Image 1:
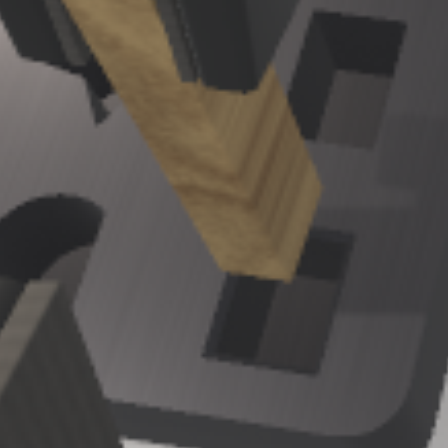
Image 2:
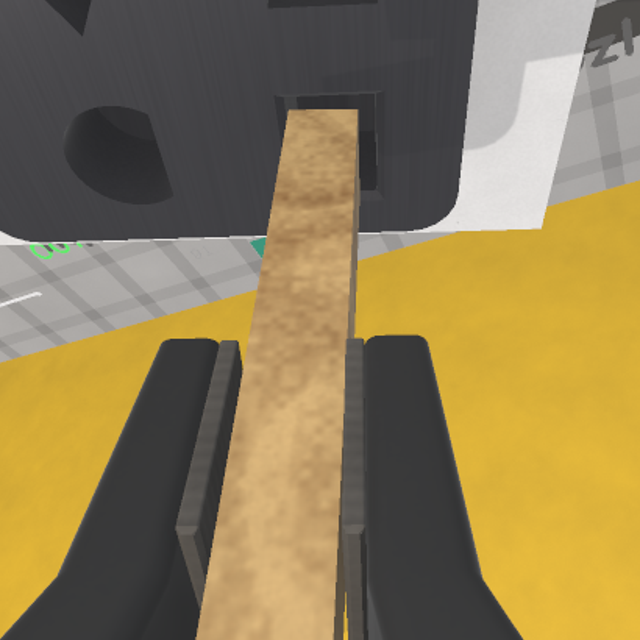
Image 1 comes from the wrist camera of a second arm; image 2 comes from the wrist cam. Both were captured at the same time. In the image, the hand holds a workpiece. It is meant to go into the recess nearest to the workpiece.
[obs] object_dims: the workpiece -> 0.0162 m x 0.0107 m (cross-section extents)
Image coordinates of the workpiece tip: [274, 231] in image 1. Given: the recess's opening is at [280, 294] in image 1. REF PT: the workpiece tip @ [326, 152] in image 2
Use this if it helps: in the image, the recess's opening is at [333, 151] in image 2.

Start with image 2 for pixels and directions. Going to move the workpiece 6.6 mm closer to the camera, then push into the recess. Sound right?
No. That move goes the wrong way. Tilt the workpiece's back end 5° farther from the camera, pivoting on its tip. Move the workpiece 6.6 mm farther from the camera. Then push it straight in.
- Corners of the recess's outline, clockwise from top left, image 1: [250, 225], [346, 240], [311, 366], [212, 350]
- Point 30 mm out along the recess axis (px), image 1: [226, 212]
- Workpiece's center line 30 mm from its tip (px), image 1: [218, 117]
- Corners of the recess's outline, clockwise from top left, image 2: [283, 101], [376, 98], [377, 194], [296, 197]
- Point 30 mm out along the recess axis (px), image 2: [330, 277]
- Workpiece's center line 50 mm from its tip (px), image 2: [302, 397]
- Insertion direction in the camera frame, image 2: [0.01, -0.79, 0.61]
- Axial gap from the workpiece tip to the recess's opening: 8.7 mm
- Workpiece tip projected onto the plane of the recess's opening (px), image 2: [327, 119]
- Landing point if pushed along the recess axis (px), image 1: [287, 254]
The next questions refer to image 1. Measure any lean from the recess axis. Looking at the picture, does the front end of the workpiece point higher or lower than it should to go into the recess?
lower
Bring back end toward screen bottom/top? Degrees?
Toward screen bottom, 6°
